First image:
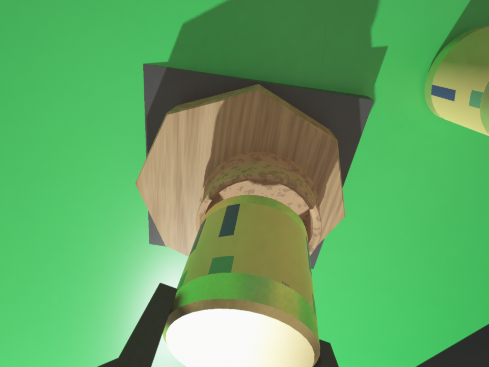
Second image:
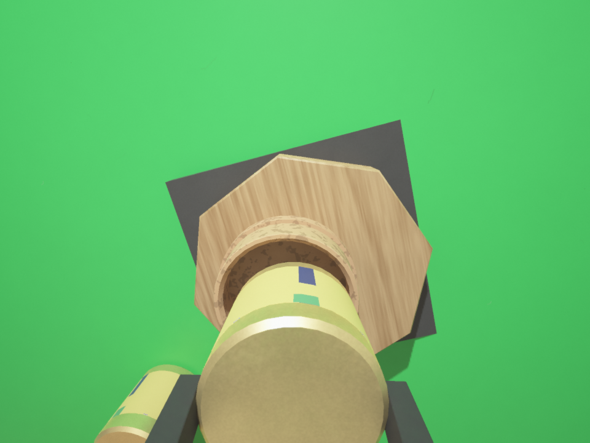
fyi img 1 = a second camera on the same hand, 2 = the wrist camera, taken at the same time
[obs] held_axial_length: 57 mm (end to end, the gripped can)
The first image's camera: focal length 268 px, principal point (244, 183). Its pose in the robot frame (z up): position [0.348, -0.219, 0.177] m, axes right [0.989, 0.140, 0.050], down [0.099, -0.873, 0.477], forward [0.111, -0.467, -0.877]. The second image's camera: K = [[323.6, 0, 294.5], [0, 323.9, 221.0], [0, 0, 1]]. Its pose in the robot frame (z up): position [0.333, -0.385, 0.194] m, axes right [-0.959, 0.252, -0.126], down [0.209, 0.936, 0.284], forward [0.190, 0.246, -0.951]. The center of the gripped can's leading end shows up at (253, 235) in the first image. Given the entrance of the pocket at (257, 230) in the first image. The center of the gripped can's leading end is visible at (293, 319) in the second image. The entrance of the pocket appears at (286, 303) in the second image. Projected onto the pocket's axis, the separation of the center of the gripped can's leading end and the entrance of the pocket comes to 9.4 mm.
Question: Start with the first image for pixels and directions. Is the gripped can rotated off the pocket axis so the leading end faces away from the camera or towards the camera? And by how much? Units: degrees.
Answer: towards, 5°

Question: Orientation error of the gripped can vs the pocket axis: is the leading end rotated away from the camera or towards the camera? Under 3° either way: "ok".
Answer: towards
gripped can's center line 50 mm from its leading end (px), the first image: (240, 331)
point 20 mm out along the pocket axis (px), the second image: (284, 327)

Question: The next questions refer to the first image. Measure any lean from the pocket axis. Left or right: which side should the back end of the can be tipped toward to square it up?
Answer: Right

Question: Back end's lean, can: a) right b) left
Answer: b
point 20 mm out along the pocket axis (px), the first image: (256, 255)
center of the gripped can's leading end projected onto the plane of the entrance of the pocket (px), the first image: (253, 224)
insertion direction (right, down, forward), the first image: [0.06, -0.46, 0.88]

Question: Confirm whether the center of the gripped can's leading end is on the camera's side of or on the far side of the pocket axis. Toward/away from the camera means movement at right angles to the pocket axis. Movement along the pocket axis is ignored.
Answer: camera's side

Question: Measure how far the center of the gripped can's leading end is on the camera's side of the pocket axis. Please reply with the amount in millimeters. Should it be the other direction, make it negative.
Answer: +3.9
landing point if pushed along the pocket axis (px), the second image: (293, 308)
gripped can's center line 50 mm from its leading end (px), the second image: (292, 394)
